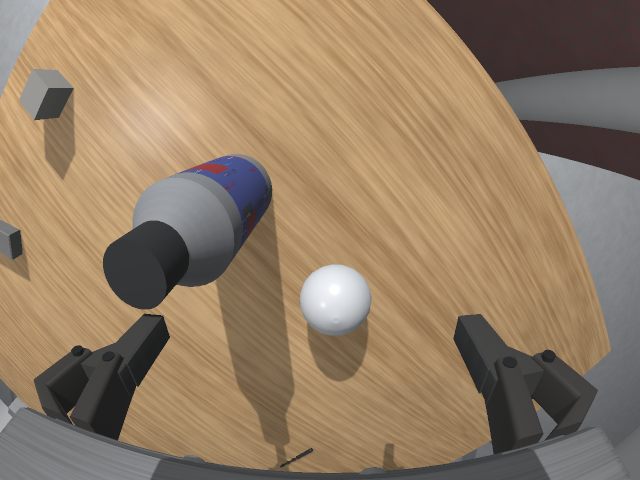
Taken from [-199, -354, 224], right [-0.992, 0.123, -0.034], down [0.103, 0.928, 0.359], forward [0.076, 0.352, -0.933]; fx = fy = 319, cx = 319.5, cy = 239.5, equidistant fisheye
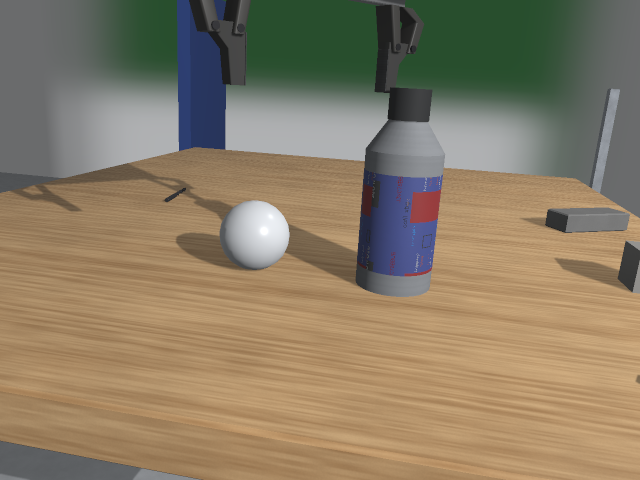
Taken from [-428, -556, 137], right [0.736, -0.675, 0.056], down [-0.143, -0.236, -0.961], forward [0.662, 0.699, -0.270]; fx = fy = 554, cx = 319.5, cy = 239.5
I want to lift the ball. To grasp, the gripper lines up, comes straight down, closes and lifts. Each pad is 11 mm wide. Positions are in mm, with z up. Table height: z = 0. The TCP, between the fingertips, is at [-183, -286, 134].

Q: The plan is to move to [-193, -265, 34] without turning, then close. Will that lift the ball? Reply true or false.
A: false

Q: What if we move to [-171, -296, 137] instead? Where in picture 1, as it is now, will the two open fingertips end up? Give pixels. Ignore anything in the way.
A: [129, 309] and [427, 314]

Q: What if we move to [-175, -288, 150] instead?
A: [130, 346] and [448, 354]

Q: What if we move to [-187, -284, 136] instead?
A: [174, 332] and [467, 332]

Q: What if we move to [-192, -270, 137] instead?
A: [197, 363] and [475, 360]

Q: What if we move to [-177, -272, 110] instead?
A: [188, 321] and [424, 322]

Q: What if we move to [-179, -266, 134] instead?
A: [175, 363] and [441, 367]

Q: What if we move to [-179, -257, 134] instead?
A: [183, 378] and [439, 381]
